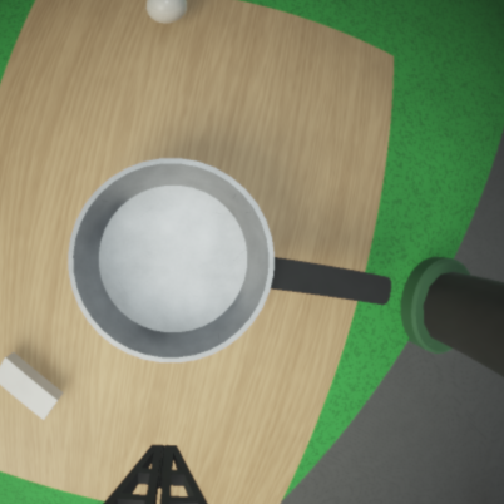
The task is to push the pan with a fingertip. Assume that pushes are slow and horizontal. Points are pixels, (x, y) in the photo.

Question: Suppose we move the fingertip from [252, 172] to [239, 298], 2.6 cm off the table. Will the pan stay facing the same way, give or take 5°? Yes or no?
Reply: No
